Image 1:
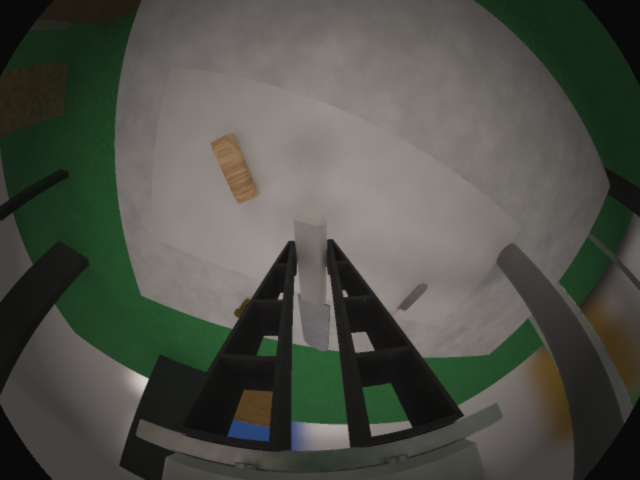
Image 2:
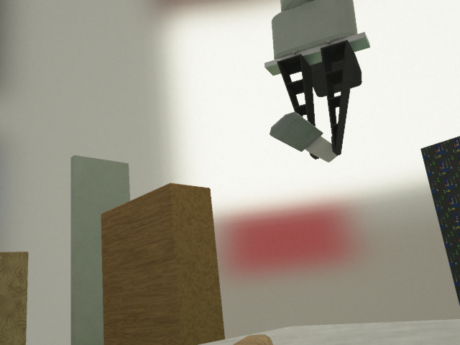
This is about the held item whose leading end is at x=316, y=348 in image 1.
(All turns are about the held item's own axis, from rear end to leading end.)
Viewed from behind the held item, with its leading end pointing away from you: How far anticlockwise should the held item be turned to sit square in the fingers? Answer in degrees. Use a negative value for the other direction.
+30.2
